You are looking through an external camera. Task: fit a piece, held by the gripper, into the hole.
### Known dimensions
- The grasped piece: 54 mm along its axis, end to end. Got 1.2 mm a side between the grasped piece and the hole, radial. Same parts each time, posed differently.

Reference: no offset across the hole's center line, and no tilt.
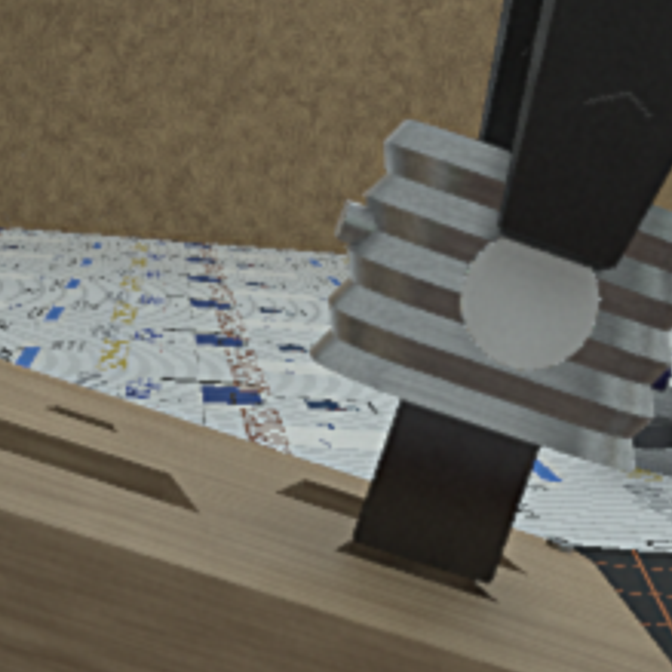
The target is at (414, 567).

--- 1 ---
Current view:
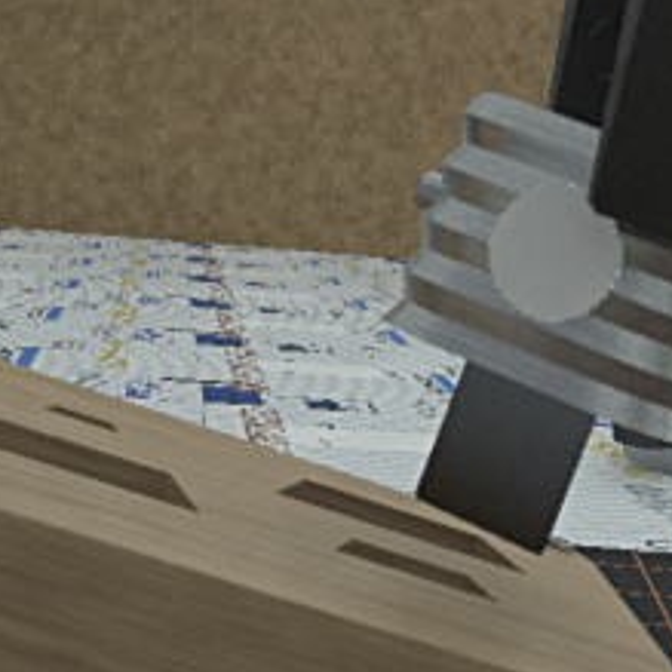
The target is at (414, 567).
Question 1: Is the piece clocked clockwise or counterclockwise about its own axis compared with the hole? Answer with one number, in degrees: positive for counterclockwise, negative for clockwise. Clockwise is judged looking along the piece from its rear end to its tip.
-28.6
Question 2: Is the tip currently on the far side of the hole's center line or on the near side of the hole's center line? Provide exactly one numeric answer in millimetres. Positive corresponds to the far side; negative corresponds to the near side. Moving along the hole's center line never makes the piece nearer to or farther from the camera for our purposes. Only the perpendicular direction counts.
1.8
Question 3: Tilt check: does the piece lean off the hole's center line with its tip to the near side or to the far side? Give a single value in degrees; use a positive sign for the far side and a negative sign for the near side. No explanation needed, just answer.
0.4
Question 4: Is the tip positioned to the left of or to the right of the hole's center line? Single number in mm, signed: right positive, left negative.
7.3
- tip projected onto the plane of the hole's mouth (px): (466, 583)
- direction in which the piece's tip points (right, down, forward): [-0.36, 0.93, 0.02]

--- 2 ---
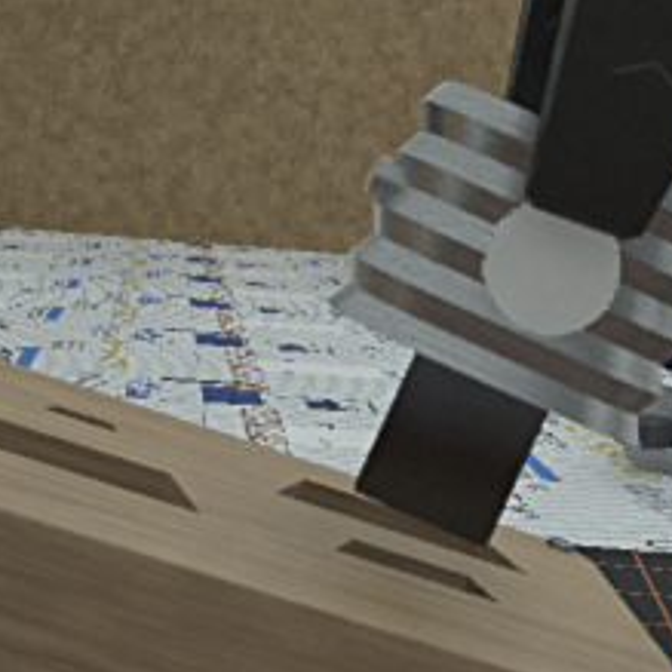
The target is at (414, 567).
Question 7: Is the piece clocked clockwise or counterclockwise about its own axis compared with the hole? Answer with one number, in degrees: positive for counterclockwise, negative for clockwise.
0.0
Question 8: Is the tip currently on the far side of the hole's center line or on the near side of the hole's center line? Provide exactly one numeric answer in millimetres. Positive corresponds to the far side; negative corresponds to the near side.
2.0
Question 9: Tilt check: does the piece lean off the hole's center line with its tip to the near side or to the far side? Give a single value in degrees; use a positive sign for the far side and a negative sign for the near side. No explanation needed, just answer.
-0.8
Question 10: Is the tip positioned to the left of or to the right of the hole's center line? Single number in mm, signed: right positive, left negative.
-2.2
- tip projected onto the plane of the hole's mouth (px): (400, 558)
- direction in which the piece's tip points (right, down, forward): [-0.42, 0.91, 0.00]

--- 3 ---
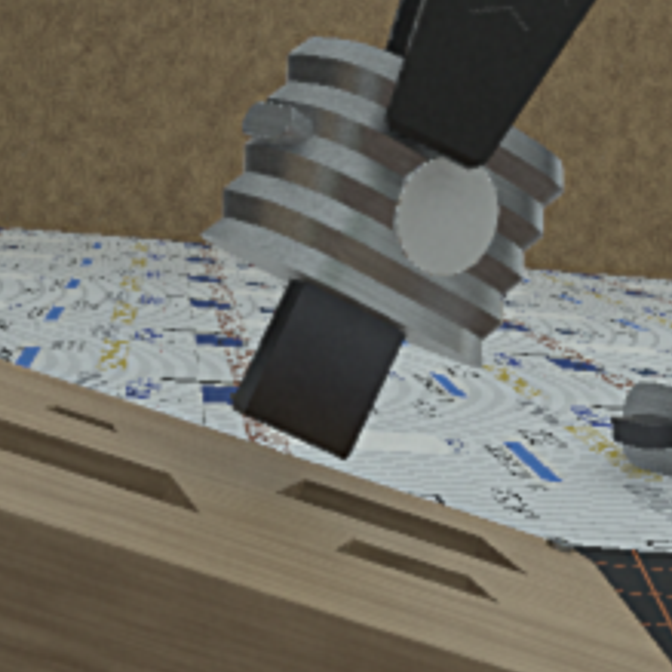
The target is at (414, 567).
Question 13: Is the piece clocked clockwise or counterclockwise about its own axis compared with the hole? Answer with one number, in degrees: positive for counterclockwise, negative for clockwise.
27.7
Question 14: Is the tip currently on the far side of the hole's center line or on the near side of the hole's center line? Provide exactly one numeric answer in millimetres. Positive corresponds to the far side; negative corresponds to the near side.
24.0
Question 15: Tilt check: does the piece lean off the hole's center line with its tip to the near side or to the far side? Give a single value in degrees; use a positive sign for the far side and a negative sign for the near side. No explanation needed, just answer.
-8.4
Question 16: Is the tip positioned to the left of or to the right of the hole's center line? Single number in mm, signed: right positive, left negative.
-23.6
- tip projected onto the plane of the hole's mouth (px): (265, 480)
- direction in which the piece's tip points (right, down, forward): [-0.41, 0.90, -0.14]

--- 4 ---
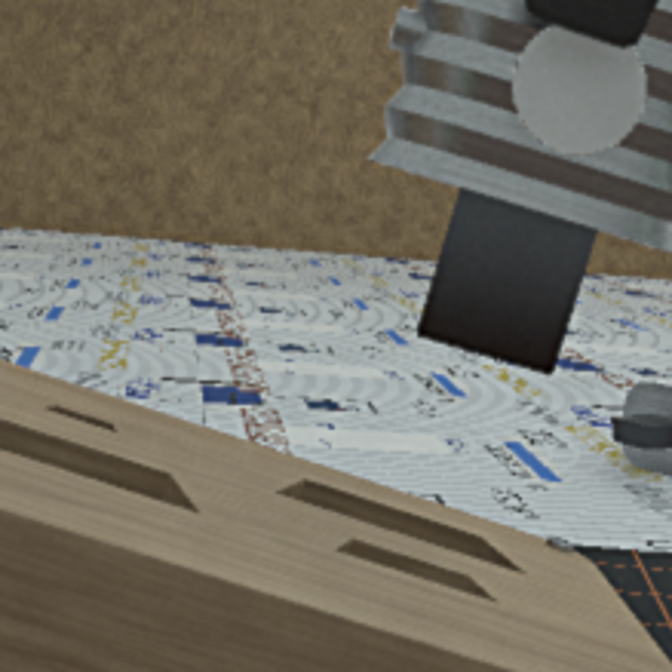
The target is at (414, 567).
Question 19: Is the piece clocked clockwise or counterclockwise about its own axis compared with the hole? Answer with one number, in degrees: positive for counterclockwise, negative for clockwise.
-0.9
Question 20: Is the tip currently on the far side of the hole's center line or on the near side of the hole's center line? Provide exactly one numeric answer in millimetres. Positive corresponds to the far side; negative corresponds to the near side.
7.8
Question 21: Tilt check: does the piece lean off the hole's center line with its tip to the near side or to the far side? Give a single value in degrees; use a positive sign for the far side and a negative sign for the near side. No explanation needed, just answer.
0.4
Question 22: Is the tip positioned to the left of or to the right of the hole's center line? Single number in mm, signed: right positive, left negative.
-1.2
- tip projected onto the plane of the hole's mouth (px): (409, 553)
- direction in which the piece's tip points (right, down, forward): [-0.29, 0.96, 0.01]

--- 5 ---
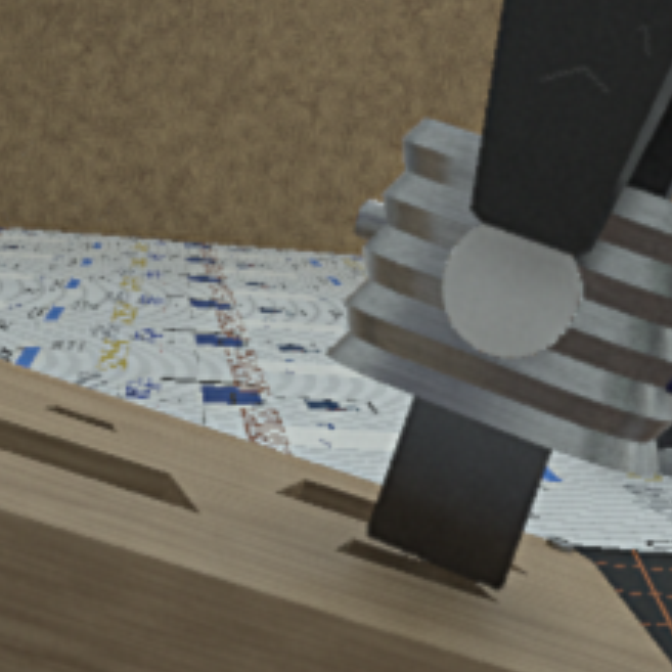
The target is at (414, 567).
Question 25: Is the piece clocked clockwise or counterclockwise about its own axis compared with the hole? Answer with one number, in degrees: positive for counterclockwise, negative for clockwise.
-21.9
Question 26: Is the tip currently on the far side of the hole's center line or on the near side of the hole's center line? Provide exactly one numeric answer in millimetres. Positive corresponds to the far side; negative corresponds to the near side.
-2.6
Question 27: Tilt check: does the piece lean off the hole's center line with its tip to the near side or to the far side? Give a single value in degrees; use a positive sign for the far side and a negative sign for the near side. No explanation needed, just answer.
0.6
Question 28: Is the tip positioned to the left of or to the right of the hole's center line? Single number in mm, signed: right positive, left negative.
3.0
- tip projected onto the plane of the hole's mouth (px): (434, 578)
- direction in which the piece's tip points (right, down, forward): [-0.34, 0.94, 0.02]

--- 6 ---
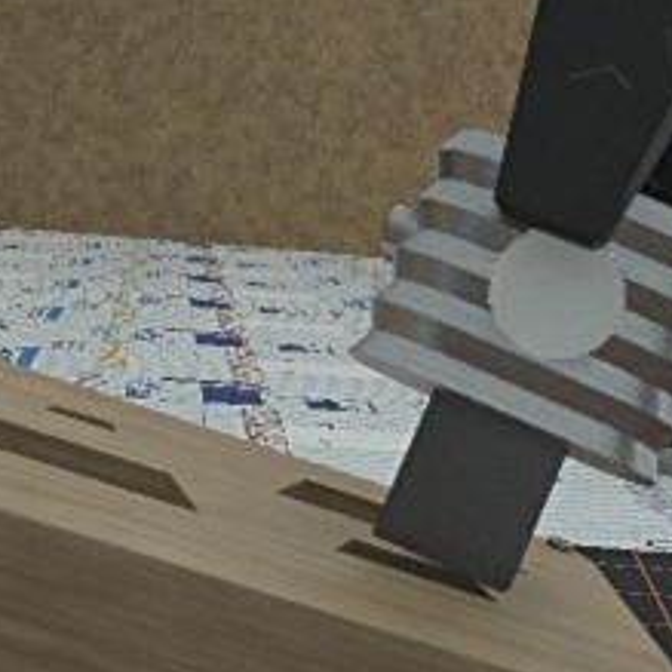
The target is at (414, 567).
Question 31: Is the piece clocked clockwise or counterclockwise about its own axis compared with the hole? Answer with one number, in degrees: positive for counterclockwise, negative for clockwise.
-9.7
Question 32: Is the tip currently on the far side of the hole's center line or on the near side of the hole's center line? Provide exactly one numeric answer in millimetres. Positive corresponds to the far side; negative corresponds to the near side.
0.7
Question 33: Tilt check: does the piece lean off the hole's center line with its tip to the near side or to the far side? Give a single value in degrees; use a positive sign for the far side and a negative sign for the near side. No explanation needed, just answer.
-10.0
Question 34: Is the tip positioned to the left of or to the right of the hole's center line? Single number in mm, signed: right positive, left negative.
2.9
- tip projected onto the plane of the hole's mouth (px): (435, 573)
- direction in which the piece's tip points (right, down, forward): [-0.40, 0.90, -0.16]

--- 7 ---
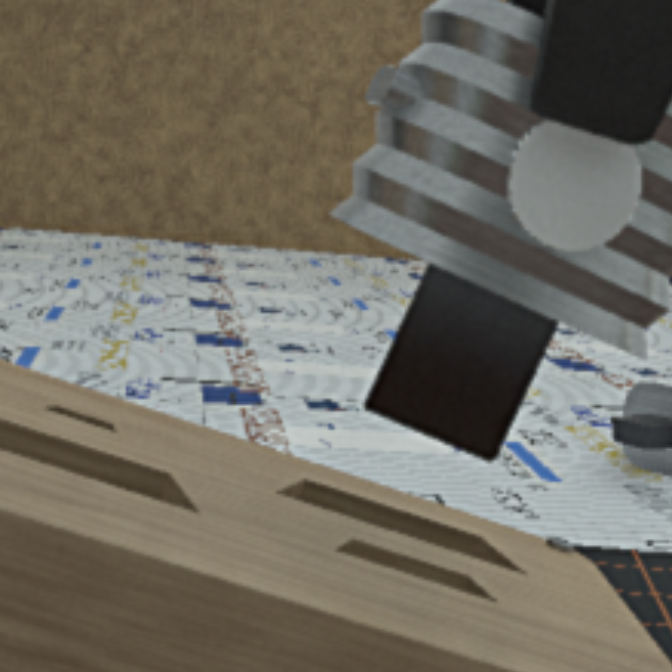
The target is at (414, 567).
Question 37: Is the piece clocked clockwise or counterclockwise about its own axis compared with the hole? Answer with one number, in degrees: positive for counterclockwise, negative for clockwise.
8.4
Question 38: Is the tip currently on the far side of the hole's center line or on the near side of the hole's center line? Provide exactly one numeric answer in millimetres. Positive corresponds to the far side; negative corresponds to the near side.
-0.7
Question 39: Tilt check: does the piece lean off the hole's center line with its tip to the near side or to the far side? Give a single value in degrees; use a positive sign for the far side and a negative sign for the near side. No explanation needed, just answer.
-1.3
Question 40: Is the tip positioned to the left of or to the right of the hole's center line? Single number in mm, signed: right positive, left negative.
-5.2
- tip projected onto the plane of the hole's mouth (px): (376, 554)
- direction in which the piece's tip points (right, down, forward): [-0.42, 0.91, -0.01]
